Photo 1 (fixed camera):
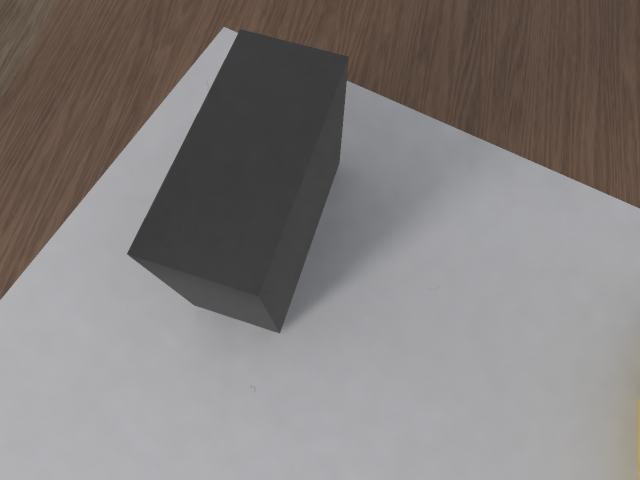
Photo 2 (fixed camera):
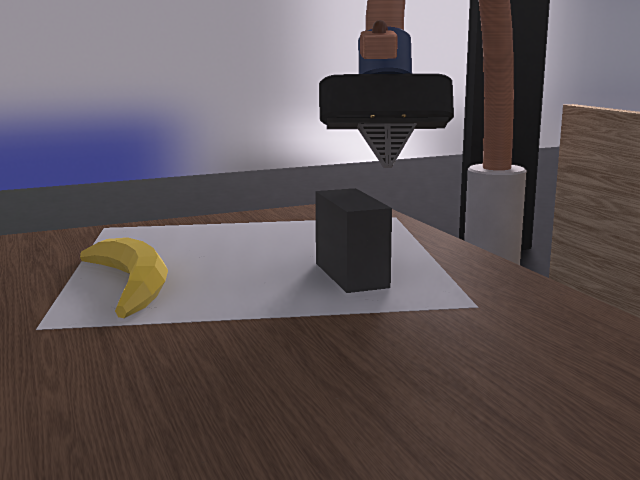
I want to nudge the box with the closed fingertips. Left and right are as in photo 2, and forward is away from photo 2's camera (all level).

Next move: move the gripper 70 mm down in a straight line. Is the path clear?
Yes.
